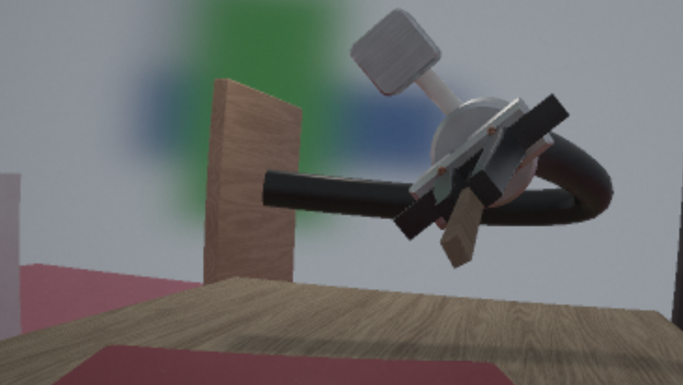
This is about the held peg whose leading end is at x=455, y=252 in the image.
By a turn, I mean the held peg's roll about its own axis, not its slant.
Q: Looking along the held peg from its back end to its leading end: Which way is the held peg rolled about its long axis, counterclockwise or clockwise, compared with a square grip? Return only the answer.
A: counterclockwise
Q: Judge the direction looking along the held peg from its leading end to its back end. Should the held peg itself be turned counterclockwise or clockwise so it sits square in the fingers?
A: counterclockwise
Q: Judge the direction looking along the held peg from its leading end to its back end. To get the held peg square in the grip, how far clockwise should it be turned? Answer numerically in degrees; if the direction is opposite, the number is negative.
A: -11
